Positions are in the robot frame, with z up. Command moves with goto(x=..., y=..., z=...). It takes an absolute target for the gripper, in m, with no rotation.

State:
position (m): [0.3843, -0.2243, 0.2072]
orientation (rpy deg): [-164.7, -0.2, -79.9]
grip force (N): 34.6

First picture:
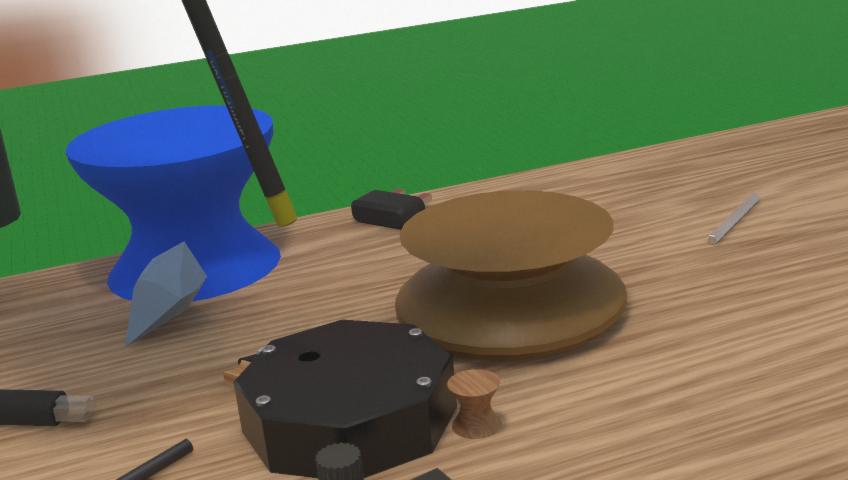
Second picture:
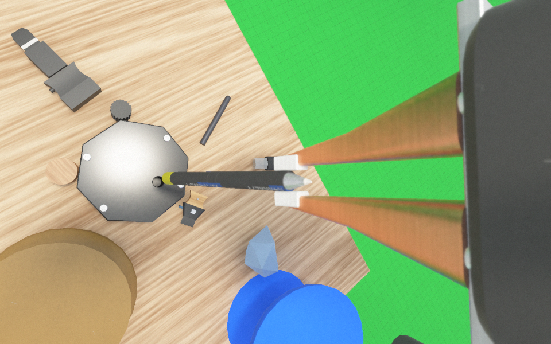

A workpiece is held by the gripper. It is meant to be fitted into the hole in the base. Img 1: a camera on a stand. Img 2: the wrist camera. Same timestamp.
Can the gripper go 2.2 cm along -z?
goto(x=0.3843, y=-0.2243, z=0.1852)
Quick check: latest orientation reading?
[-164.7, -0.2, -79.9]
